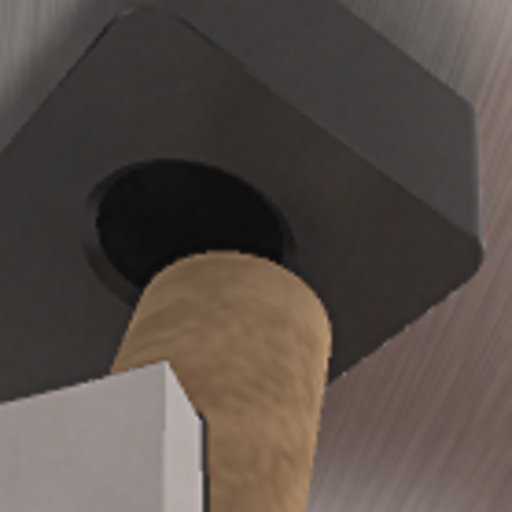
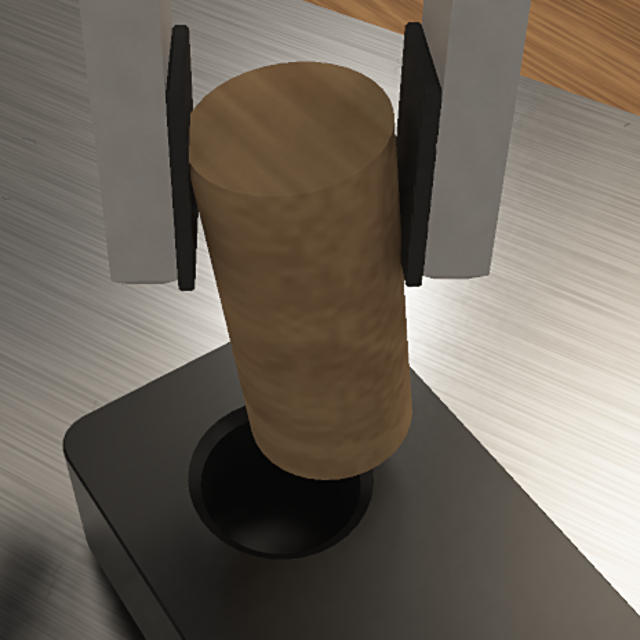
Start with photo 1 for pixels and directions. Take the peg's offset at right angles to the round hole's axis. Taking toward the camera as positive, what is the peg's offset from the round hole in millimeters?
-4 mm

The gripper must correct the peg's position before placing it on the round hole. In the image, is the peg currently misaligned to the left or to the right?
To the right

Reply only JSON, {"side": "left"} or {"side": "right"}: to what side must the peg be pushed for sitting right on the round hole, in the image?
{"side": "left"}

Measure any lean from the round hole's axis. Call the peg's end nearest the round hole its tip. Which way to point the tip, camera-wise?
Toward the camera.
